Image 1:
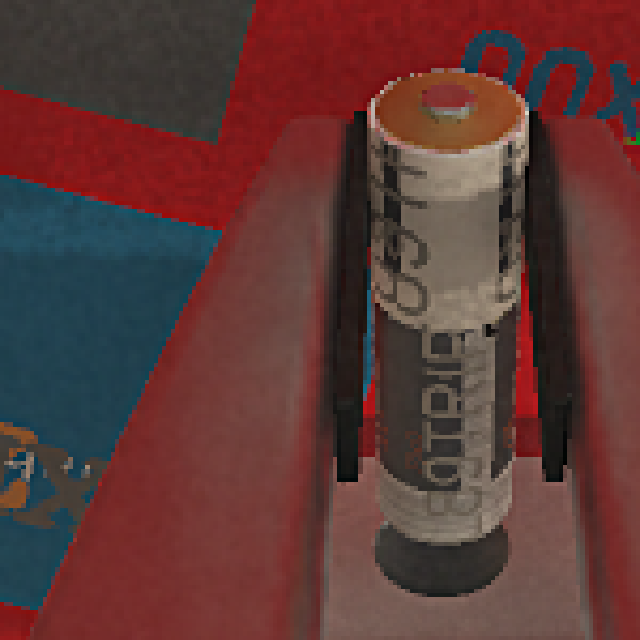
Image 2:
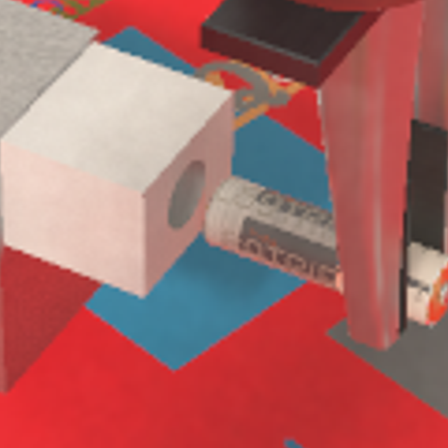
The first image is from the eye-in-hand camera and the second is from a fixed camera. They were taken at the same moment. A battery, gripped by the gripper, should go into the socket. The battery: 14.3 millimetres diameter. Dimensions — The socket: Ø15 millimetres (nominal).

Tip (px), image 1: (444, 498)
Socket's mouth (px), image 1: (441, 546)
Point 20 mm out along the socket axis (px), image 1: (442, 418)
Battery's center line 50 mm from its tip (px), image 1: (447, 108)
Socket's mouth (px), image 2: (187, 195)
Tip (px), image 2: (220, 209)
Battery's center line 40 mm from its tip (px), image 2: (397, 275)
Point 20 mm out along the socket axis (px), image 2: (274, 227)
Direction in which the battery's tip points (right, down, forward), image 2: [-0.91, -0.30, 0.27]
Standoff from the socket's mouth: 7.8 mm
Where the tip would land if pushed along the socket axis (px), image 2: (186, 196)
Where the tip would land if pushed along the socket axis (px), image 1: (443, 545)
